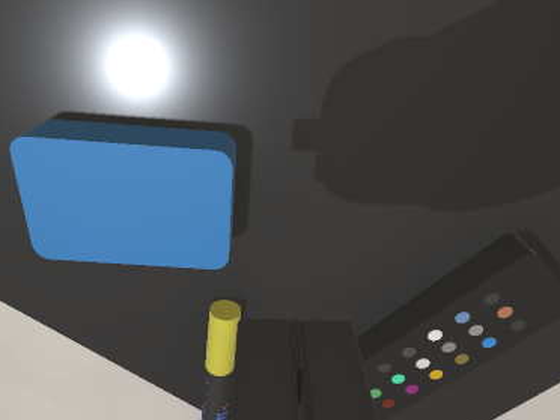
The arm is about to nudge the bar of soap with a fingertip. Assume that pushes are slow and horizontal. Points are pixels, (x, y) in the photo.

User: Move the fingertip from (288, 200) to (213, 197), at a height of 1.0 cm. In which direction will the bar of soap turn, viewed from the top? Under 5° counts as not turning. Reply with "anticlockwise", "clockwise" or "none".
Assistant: none
